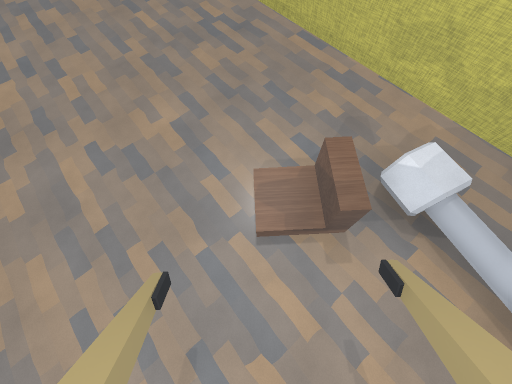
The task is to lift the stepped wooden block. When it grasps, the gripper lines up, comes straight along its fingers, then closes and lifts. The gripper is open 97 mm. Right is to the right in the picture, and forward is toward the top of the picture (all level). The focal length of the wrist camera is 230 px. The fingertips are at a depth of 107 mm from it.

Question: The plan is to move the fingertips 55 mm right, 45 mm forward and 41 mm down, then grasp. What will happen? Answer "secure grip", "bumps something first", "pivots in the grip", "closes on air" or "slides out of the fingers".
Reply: secure grip

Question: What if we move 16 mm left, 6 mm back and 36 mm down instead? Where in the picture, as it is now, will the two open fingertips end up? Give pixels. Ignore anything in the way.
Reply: (164, 293) and (326, 284)

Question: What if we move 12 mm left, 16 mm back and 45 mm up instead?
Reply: (50, 326) and (425, 306)

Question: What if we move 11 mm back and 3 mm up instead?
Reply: (163, 303) and (387, 291)

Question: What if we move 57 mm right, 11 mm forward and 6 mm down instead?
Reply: (289, 253) and (483, 243)

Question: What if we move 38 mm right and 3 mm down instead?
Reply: (252, 277) and (459, 265)

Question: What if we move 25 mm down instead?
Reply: (186, 281) and (358, 271)

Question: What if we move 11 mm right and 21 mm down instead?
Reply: (204, 280) and (382, 270)
